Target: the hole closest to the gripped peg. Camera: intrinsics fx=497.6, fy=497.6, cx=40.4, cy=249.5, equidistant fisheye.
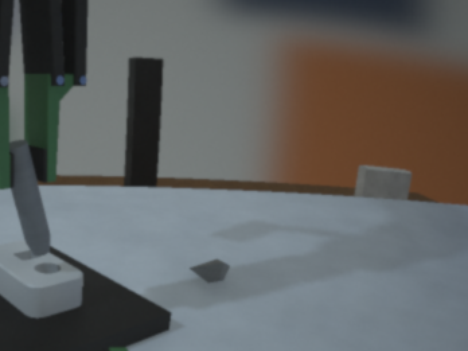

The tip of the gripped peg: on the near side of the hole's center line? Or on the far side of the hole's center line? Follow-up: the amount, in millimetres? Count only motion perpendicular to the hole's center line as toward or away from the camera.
4 mm to the near side
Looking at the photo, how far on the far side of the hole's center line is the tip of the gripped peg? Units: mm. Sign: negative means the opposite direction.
-4
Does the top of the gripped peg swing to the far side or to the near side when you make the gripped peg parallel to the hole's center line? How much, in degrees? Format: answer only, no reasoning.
8.2° to the far side
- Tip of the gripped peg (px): (41, 251)
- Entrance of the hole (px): (47, 268)
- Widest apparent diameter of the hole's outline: 27 px
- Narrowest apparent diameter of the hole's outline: 11 px
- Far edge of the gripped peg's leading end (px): (41, 247)
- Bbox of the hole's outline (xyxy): [34, 262, 61, 273]
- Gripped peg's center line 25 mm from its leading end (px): (31, 212)
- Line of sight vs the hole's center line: 67.0°
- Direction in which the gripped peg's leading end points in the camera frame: [0.22, 0.85, 0.47]
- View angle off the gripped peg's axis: 61.7°
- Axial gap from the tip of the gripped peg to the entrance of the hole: 12 mm
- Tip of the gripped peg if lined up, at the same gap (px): (47, 249)
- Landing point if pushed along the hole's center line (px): (41, 270)
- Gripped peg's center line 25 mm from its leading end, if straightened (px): (41, 209)
